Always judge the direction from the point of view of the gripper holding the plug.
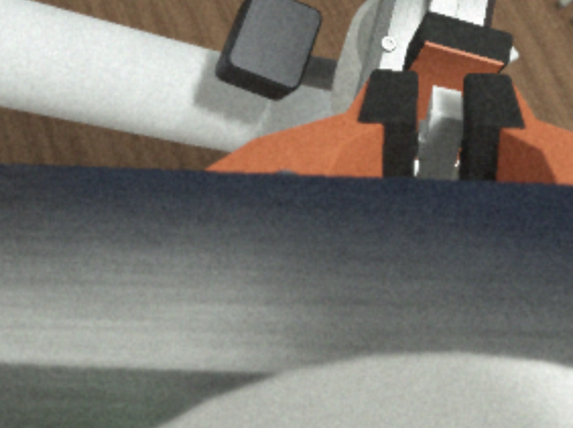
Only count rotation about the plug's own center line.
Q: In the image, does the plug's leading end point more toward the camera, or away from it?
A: Away

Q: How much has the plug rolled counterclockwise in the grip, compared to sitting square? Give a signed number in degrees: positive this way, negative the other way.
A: -10

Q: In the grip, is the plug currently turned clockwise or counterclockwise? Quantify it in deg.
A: 10° clockwise
